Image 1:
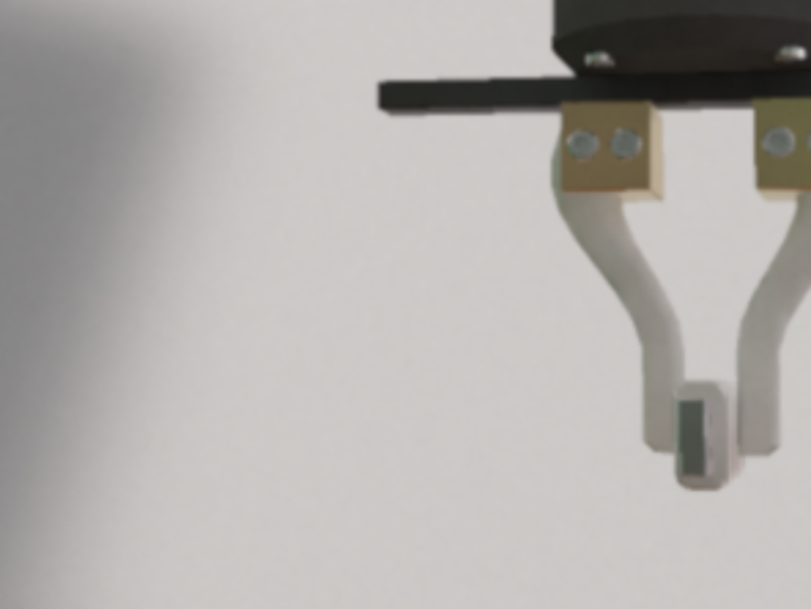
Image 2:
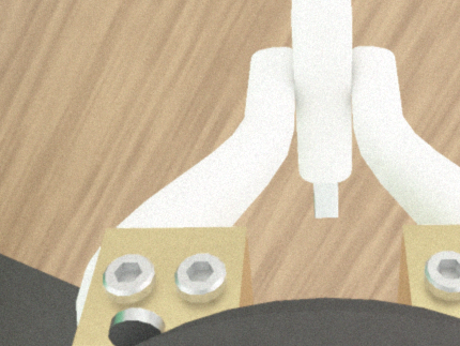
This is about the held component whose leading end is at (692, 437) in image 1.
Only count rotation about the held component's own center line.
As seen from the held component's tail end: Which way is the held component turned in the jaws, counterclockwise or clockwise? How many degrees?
0 deg
